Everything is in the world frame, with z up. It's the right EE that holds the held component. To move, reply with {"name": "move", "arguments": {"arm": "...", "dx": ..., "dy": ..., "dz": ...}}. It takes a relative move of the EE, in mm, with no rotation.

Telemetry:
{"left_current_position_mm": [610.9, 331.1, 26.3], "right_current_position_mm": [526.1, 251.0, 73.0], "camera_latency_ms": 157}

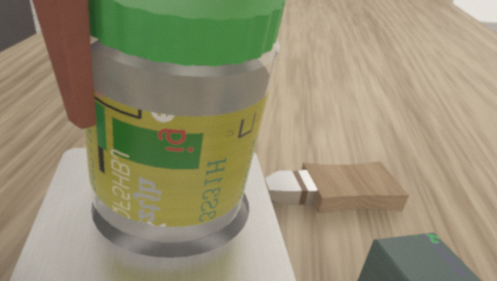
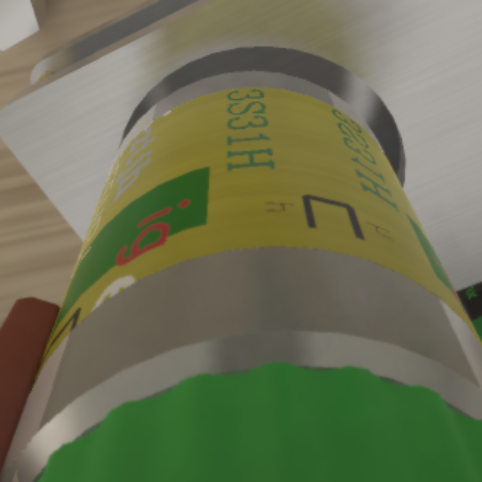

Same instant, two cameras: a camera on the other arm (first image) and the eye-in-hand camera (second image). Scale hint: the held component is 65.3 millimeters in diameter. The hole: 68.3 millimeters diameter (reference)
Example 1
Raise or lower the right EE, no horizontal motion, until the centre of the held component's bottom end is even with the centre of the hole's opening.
{"name": "move", "arguments": {"arm": "right", "dx": 0.0, "dy": 0.0, "dz": -4.0}}
